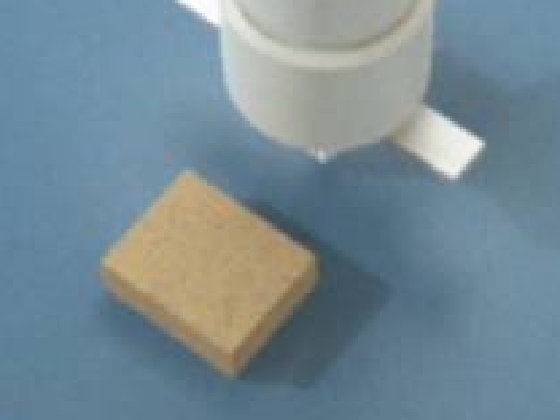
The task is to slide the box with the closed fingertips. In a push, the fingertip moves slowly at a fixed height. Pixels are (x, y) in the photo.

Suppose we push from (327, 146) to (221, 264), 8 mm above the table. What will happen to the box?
It slides along with almost no turn.
